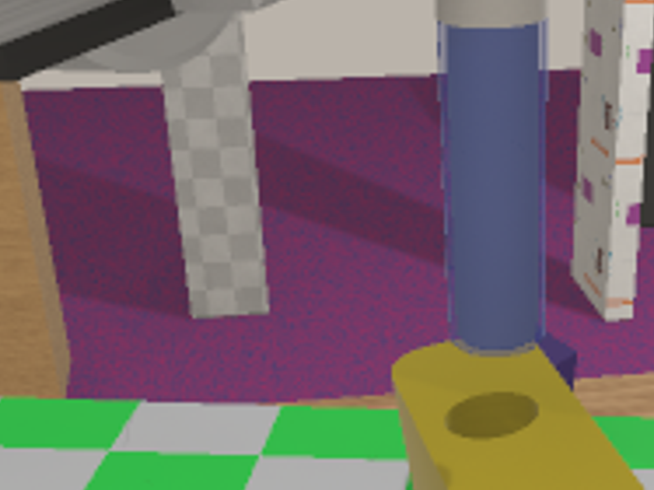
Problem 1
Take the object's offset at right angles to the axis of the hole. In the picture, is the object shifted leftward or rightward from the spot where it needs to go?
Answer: It's shifted rightward.
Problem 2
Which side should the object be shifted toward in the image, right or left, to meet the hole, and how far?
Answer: Left, 3.2 mm
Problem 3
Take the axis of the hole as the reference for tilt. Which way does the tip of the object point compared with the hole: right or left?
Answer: Left
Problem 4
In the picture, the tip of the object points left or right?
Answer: left
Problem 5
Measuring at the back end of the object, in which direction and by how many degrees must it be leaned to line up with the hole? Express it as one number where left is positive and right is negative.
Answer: +6°
